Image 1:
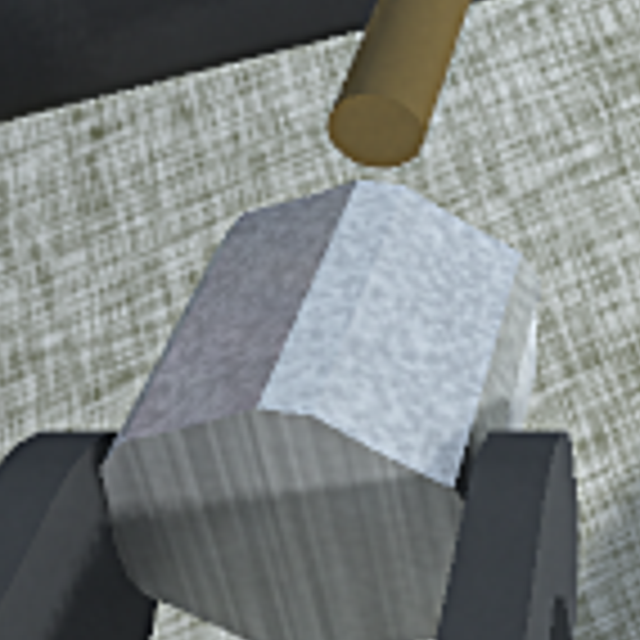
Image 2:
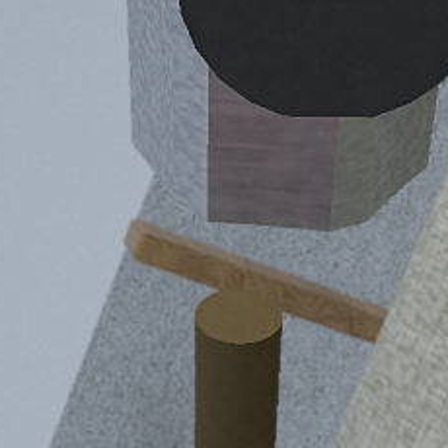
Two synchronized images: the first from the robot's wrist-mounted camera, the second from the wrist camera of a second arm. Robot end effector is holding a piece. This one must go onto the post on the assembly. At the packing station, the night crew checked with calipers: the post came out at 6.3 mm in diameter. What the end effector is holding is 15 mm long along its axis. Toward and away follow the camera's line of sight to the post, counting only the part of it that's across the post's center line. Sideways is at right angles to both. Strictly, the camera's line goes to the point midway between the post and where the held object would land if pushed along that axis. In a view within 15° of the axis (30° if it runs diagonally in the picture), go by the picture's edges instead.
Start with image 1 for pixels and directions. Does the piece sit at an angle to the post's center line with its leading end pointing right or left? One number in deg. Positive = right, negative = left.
2

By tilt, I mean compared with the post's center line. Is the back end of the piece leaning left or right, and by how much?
Left, 2°

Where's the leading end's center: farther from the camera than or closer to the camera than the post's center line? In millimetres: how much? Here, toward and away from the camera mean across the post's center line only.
1.3 mm farther

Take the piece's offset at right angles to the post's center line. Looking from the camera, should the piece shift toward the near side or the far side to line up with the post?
Near side

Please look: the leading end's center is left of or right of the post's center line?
right

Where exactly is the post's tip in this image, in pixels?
(375, 132)

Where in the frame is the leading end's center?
(384, 303)

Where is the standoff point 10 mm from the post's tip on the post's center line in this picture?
(332, 246)

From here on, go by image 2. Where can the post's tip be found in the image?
(238, 315)

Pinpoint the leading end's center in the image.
(280, 147)

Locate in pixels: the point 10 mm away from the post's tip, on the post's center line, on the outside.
(242, 197)

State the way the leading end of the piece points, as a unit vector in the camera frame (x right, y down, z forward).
[-0.03, 0.75, 0.66]

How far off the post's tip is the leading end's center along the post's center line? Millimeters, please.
12.0 mm

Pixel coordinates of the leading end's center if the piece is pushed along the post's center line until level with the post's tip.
(273, 288)

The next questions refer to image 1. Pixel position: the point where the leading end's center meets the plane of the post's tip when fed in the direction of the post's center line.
(429, 162)
